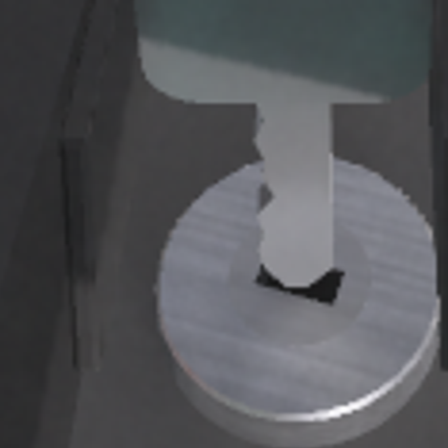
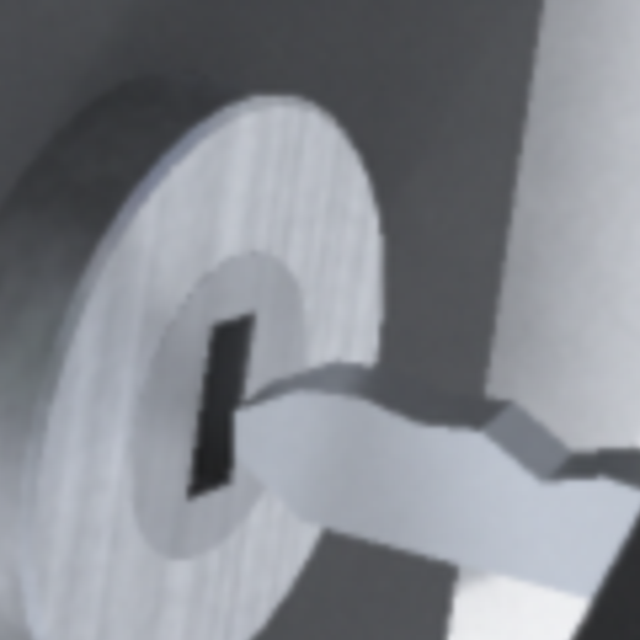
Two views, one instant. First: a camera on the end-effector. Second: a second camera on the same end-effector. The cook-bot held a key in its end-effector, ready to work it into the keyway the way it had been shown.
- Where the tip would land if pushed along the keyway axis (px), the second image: (212, 407)
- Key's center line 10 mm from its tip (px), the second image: (476, 477)
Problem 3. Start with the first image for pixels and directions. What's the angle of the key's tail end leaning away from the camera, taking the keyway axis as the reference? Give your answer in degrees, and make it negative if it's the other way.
0.0
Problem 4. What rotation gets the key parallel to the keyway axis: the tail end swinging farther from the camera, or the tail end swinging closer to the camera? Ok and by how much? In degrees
0.0°
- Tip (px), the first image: (297, 272)
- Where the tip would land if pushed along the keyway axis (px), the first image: (297, 283)
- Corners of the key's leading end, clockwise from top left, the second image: (233, 411), (269, 381), (270, 424), (234, 454)
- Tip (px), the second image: (252, 418)
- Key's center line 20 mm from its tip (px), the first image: (291, 137)
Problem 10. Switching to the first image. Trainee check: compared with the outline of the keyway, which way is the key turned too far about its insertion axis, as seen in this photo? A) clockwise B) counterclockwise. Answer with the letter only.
B
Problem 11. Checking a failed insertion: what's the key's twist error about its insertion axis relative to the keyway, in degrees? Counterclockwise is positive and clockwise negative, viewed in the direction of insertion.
16.6°
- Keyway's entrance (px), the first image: (299, 277)
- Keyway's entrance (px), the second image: (220, 405)
